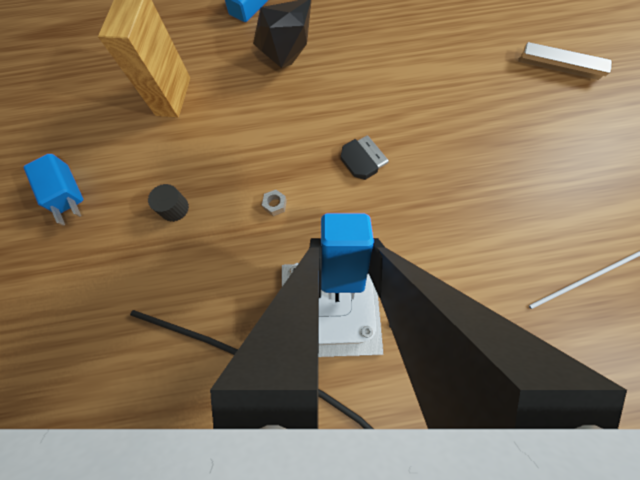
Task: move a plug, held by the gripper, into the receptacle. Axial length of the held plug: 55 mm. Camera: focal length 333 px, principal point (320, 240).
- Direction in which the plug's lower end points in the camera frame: [0.00, 0.68, 0.74]
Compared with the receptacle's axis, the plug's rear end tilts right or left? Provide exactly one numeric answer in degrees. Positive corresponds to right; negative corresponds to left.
1
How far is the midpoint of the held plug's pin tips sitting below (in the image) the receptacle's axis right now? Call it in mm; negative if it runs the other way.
0.7
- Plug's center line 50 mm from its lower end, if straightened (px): (344, 275)
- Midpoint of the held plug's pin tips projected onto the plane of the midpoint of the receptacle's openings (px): (340, 297)
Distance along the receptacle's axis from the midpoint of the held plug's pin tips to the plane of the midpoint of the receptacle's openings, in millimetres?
Unclear when looking along the axis: probably 0 to 21 mm. A side view would settle it.
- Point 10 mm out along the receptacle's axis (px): (326, 293)
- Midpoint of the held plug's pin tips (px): (341, 295)
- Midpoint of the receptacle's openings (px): (326, 296)
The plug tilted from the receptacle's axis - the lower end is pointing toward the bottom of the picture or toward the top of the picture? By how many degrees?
Down, 24°
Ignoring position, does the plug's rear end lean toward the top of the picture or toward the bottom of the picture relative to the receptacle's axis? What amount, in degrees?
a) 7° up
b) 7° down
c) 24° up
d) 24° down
c
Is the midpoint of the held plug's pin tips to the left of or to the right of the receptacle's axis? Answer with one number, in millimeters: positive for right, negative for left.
8.3
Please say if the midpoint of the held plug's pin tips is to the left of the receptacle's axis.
No
